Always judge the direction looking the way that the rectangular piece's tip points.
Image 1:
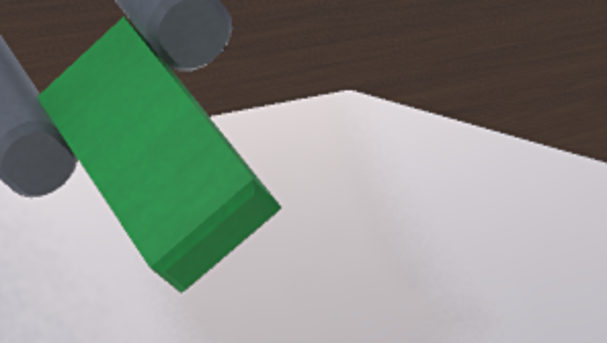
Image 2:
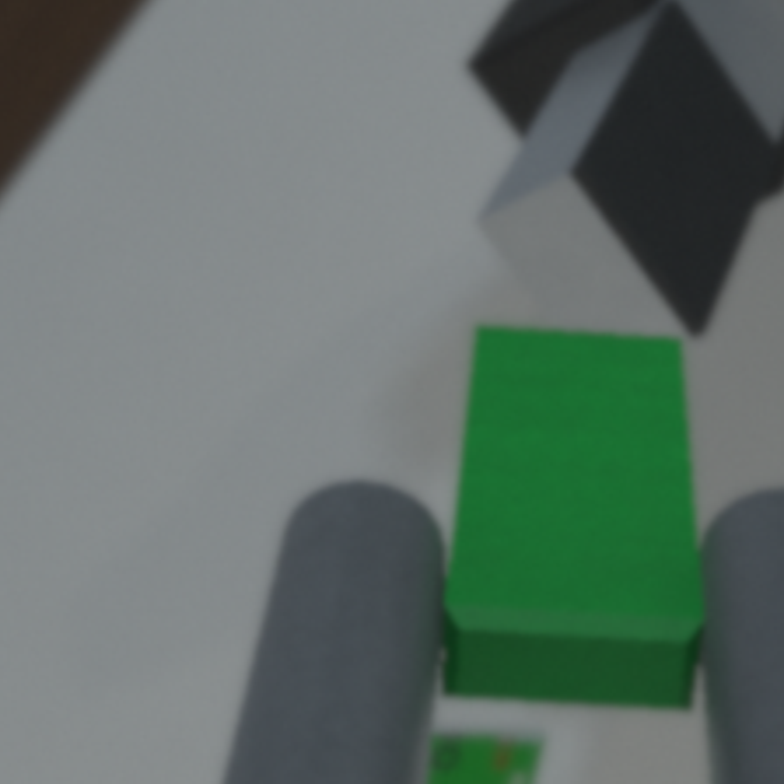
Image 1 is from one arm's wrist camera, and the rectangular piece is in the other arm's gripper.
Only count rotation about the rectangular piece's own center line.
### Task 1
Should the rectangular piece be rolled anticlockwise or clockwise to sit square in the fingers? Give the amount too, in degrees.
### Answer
anticlockwise, 3°
